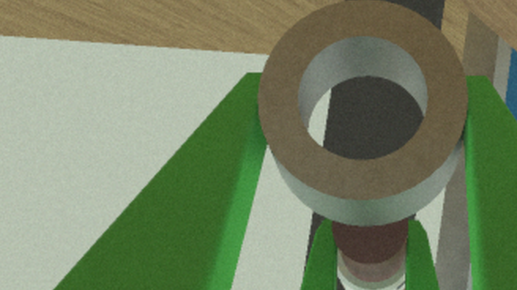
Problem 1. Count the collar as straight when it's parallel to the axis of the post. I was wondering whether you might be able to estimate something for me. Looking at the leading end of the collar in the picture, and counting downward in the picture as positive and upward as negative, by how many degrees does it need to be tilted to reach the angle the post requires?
-5°
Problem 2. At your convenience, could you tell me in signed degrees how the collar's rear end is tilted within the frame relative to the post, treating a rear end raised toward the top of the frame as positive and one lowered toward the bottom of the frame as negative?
+5°
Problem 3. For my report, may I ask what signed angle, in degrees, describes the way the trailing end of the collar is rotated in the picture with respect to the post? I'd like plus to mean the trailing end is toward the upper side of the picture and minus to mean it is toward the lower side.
+5°
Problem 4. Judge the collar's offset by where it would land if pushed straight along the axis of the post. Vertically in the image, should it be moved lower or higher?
Lower
